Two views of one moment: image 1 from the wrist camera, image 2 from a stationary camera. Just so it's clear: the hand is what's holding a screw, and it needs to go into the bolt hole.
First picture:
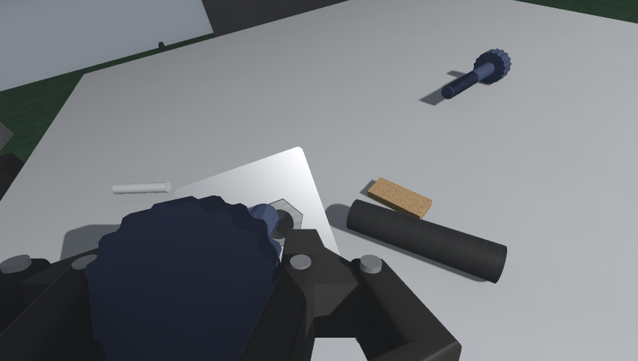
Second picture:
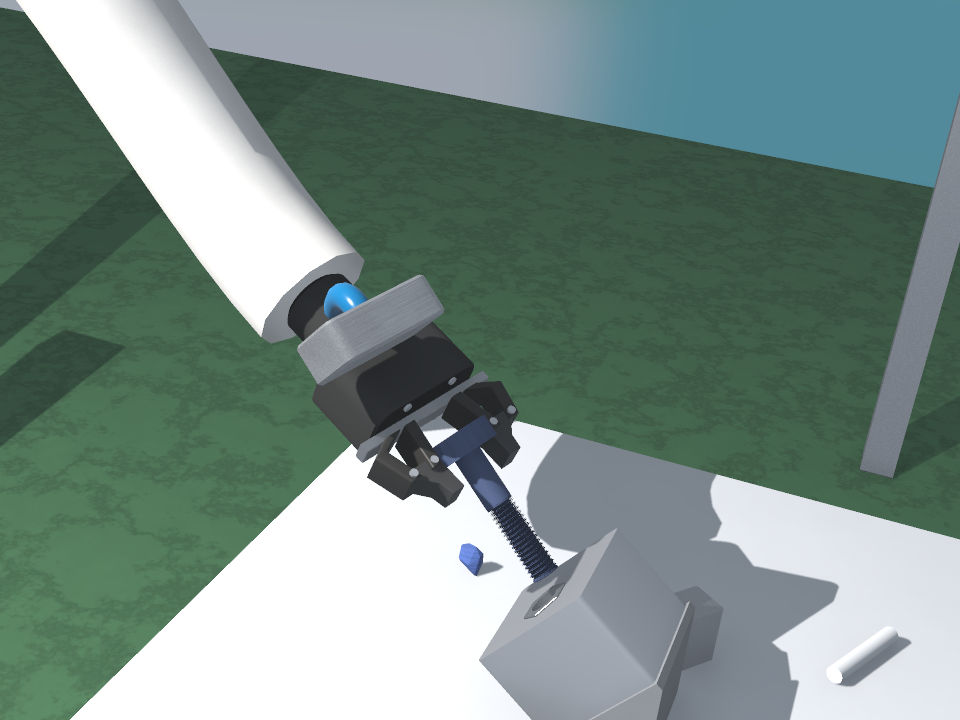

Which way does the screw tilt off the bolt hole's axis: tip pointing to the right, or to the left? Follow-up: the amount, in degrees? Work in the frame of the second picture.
Left, 8°

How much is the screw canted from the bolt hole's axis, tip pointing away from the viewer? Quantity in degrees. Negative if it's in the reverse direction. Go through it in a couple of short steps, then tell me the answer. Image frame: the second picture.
If it were straight, the screw would be seen about 78° from end-on
It's seen about 83° from end-on
Its rear end leans 83 - 78 = 5° away from the viewer, so its tip points toward the viewer
Answer: -5

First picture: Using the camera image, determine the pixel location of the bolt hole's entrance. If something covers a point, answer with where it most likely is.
(278, 224)

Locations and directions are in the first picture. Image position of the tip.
(264, 218)

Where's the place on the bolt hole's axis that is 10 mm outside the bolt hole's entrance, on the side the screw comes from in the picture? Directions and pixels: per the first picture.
(279, 228)

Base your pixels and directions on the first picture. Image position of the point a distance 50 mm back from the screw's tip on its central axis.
(236, 244)

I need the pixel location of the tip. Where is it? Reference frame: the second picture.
(546, 574)

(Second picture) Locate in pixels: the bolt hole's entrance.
(544, 599)

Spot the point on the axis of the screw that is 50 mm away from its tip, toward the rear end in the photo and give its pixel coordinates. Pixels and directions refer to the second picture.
(493, 495)

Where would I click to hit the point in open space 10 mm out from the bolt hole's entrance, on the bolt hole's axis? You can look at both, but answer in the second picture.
(531, 585)

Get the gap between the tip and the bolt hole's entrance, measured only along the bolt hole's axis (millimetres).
9.2 mm

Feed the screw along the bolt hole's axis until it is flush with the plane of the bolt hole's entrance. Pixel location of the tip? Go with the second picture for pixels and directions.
(557, 587)

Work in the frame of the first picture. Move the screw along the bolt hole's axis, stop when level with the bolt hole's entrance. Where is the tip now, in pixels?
(264, 215)

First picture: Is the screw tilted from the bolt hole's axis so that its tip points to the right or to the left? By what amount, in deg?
Right, 10°

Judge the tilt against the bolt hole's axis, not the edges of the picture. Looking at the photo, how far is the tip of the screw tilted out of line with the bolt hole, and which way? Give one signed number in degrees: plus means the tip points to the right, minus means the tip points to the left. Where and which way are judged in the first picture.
10°
